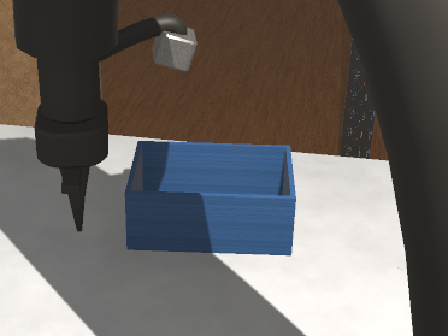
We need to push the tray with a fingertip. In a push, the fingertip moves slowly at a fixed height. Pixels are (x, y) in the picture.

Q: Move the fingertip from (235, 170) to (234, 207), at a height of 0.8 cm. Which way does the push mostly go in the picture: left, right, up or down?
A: down

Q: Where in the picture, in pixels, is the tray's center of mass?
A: (211, 202)

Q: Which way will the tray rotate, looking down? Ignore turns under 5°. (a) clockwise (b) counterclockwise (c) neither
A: a
